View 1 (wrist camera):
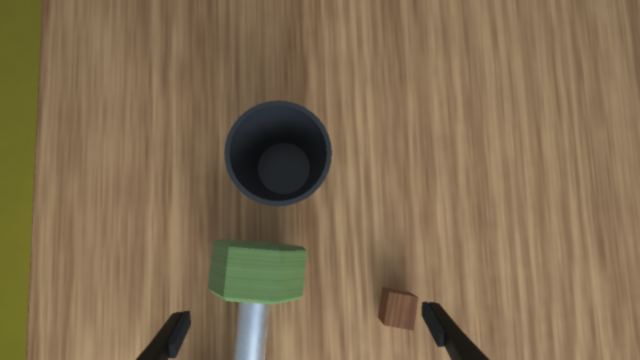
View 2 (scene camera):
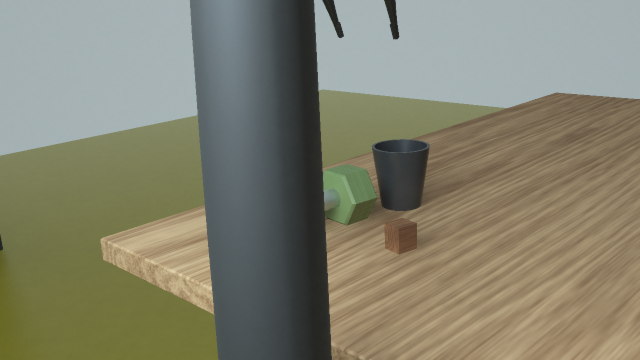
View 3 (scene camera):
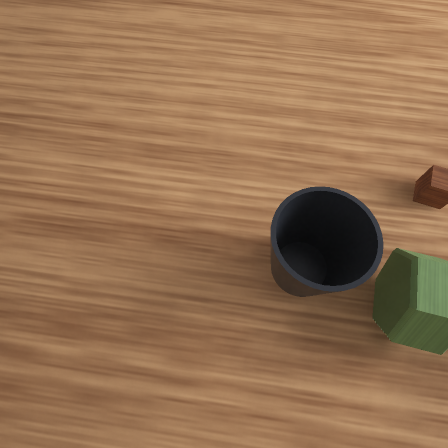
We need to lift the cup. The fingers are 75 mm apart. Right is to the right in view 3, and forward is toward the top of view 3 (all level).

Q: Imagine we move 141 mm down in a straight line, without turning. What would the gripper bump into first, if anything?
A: Nothing
